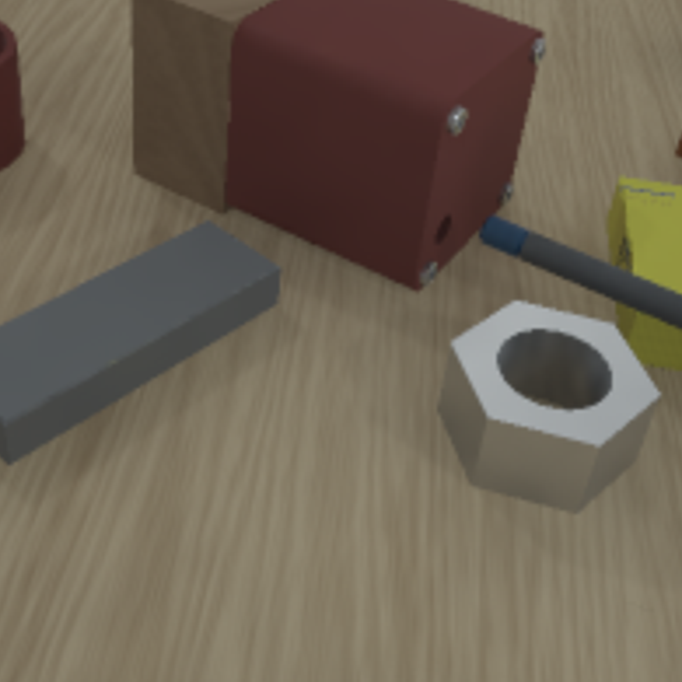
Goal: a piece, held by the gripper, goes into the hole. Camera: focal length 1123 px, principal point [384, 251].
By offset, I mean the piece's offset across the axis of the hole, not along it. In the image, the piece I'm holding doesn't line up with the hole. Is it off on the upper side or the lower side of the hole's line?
upper

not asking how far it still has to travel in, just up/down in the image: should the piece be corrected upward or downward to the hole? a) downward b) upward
a

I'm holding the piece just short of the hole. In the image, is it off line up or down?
up
